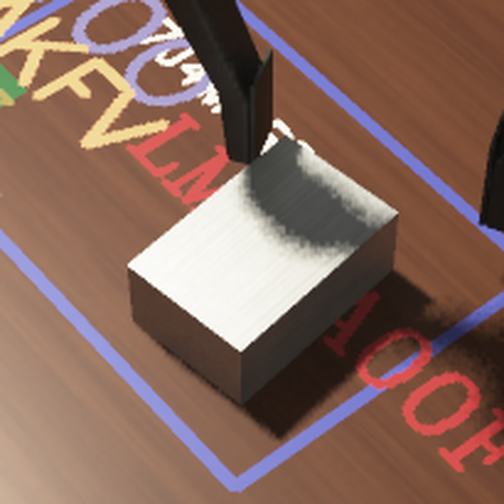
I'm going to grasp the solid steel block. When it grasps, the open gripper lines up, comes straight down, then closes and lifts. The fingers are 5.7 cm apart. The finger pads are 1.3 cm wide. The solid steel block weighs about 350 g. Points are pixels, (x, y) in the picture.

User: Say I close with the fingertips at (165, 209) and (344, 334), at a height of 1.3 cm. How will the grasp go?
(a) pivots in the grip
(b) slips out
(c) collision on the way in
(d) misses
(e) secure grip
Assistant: e
